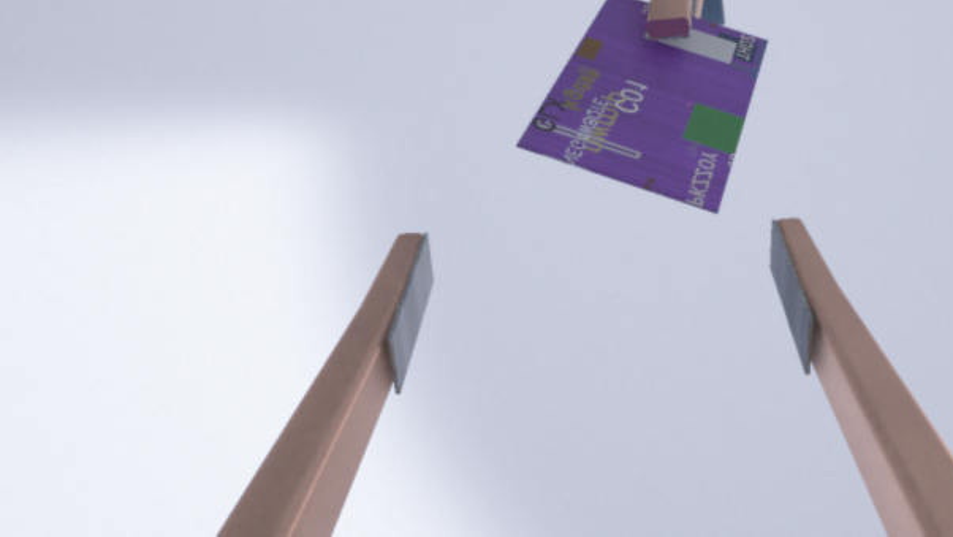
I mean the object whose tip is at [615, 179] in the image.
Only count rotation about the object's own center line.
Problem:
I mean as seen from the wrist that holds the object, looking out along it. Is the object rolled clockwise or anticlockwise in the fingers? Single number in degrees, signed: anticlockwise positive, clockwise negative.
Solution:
20
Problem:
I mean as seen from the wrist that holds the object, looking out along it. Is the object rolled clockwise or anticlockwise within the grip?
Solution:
Anticlockwise
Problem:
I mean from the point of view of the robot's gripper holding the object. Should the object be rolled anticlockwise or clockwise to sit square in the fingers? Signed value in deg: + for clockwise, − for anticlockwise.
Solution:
20
